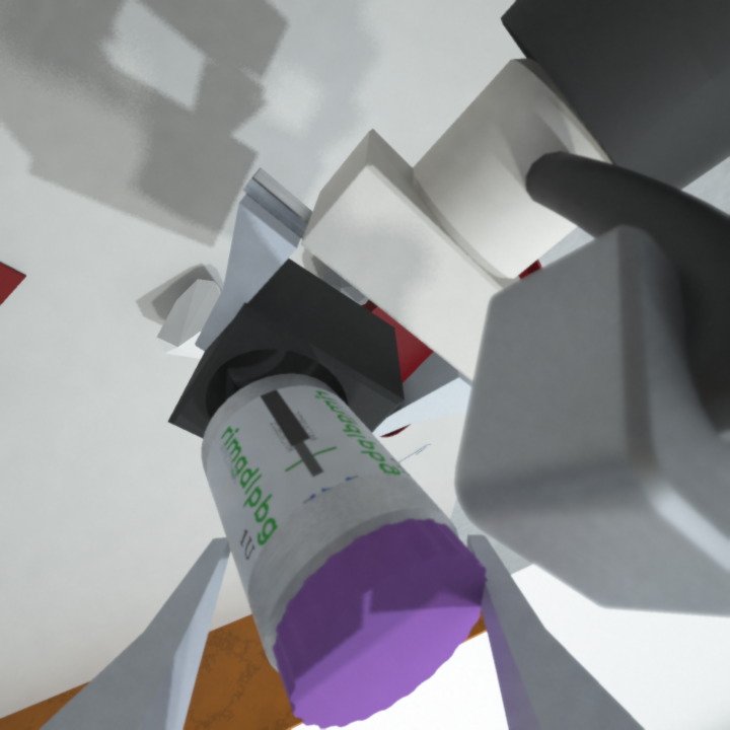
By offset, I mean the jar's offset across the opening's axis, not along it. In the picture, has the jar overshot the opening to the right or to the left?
It has overshot to the right.
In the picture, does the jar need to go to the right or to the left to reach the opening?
It needs to go to the left.
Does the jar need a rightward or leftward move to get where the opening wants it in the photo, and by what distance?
Leftward, 2.0 mm
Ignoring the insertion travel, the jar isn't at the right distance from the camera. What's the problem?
It's too far from the camera.
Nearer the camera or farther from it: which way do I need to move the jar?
Nearer the camera.
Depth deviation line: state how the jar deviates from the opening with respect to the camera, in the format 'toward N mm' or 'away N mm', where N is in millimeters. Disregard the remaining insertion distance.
away 2.5 mm
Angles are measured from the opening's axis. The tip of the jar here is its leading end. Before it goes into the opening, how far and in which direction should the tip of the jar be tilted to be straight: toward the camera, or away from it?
13° toward the camera
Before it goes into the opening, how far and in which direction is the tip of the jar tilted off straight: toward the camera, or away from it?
13° away from the camera
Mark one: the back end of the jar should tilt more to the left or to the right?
left
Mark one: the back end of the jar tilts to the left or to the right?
right
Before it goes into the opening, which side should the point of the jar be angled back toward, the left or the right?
It should be angled back toward the right.
